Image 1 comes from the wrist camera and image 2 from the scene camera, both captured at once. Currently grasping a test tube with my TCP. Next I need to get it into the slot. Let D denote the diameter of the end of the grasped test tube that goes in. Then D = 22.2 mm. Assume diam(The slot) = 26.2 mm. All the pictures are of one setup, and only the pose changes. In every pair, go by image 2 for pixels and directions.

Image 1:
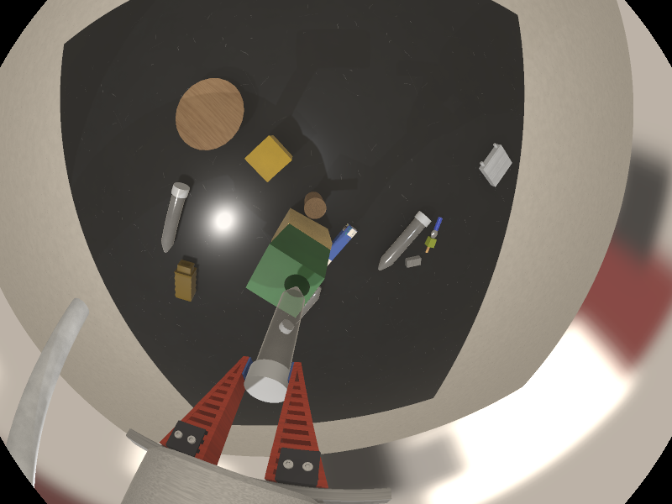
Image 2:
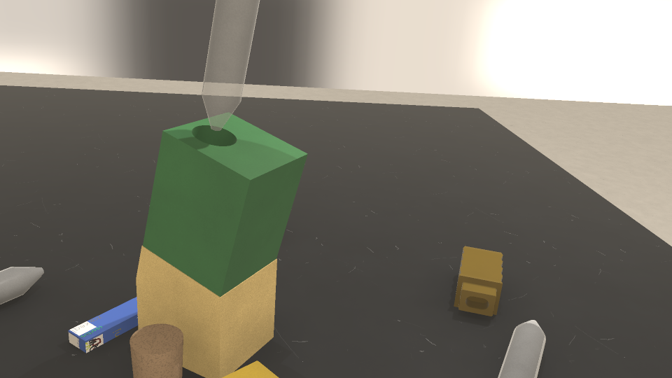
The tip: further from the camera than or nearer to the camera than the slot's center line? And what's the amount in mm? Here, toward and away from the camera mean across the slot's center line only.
1.0 mm further
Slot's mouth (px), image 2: (214, 135)

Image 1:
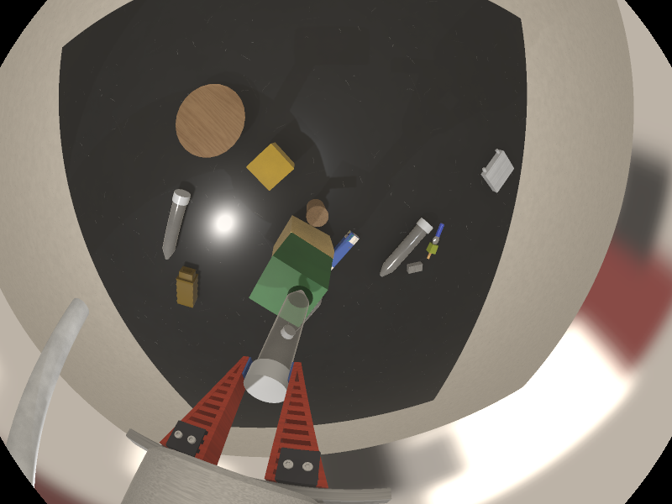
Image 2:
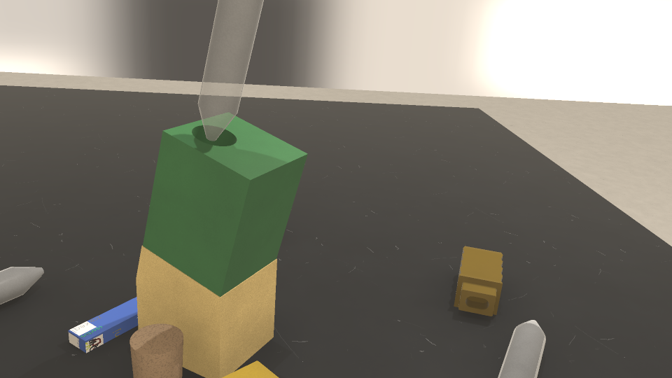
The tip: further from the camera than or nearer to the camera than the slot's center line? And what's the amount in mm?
5.7 mm nearer
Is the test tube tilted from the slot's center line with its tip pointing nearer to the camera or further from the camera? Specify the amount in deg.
2° further
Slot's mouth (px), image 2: (214, 135)

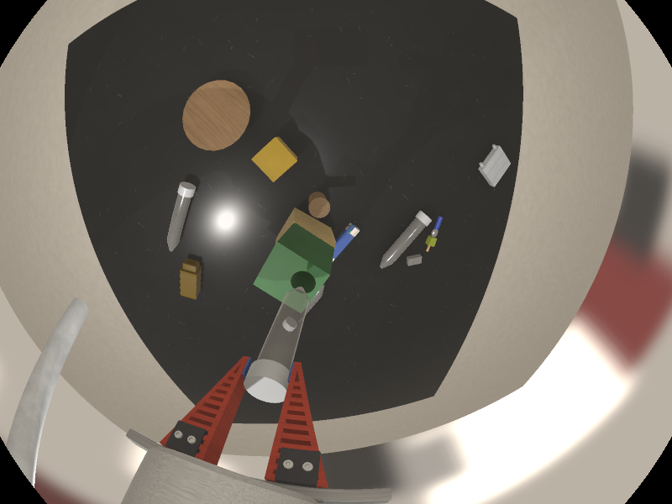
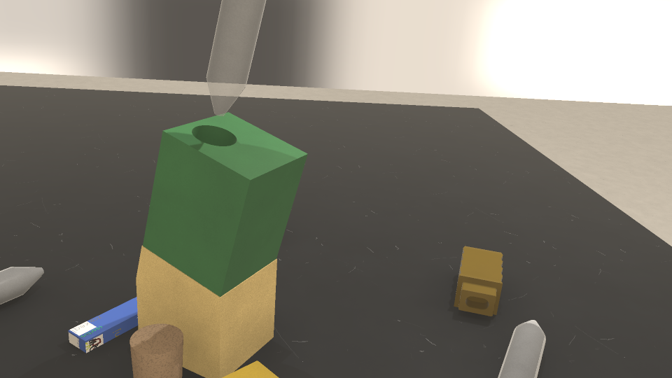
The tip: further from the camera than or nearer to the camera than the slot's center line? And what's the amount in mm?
0.0 mm
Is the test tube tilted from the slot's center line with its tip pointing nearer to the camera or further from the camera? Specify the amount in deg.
0°
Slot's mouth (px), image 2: (214, 135)

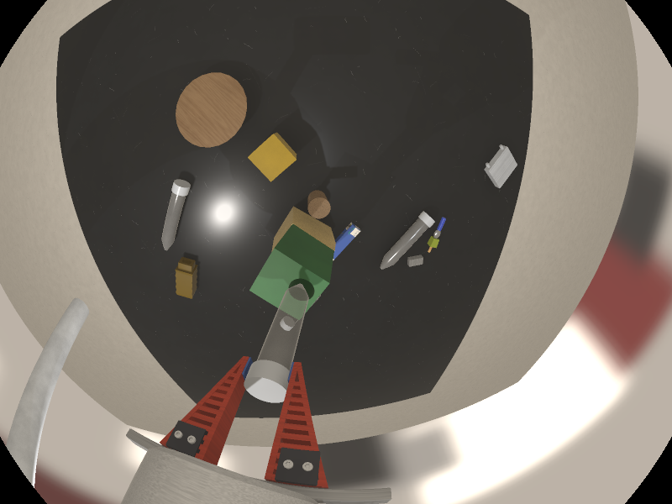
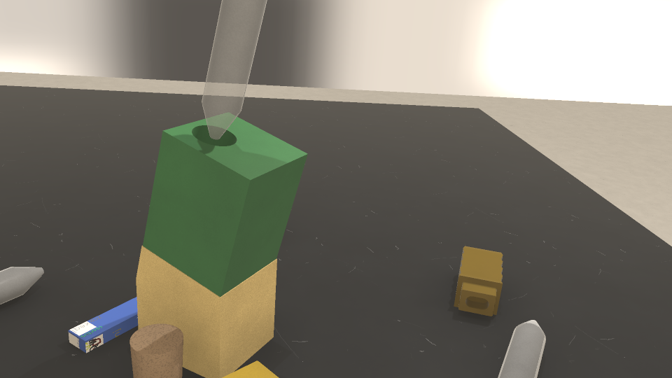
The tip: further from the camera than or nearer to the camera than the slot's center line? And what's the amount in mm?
5.5 mm nearer
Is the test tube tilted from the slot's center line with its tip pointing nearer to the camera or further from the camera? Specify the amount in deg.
0°
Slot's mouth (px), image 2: (214, 135)
